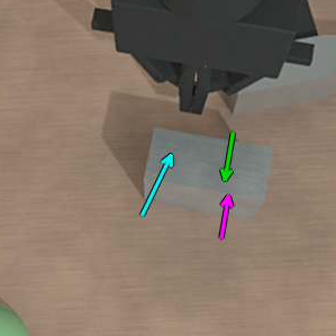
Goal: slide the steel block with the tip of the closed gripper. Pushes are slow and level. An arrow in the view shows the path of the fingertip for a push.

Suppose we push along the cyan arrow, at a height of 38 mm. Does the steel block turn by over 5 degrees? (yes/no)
yes
